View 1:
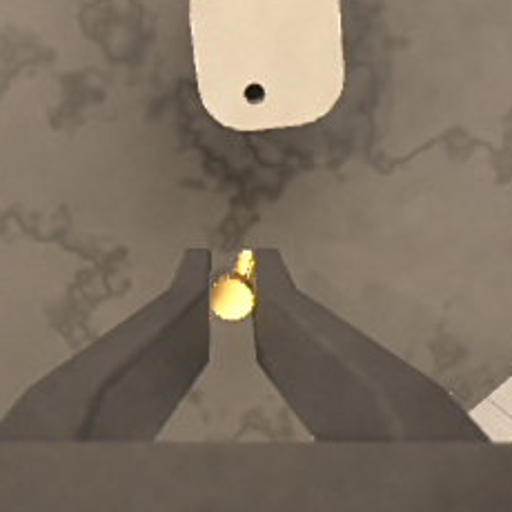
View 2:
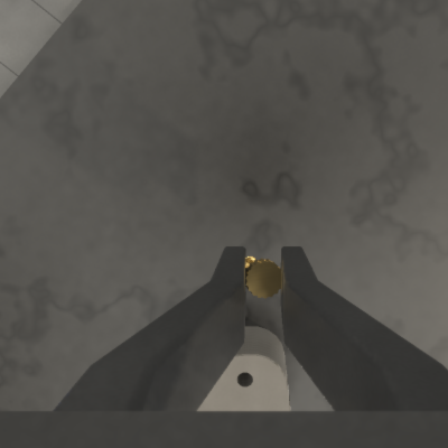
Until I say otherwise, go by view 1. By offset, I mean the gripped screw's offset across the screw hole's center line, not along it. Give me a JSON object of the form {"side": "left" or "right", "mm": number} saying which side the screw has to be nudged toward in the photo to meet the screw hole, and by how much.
{"side": "right", "mm": 2}

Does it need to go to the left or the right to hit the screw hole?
right

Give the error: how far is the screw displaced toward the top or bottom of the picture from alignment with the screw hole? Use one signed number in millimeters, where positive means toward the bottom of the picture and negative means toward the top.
+38 mm

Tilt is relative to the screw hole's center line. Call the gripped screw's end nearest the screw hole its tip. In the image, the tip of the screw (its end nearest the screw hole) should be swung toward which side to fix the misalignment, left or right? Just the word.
left

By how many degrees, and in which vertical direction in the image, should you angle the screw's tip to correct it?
7° down
